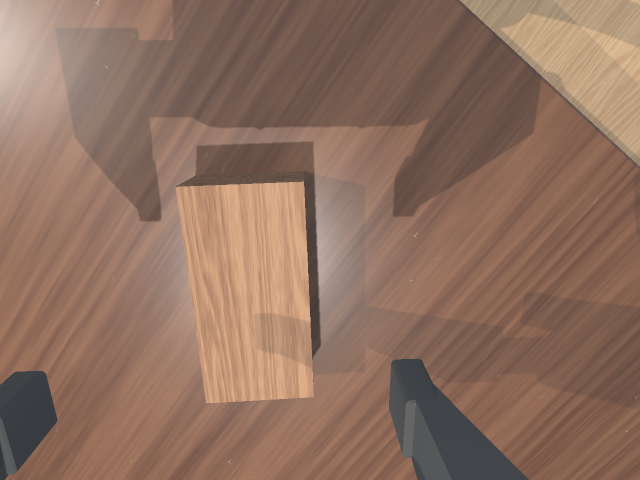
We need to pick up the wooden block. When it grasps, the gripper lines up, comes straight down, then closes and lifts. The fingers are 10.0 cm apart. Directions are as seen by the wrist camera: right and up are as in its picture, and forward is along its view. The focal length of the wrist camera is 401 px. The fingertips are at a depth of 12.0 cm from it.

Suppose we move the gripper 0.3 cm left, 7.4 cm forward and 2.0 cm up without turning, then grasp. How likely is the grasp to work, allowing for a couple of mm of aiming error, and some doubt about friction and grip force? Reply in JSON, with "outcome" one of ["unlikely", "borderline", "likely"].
{"outcome": "likely"}
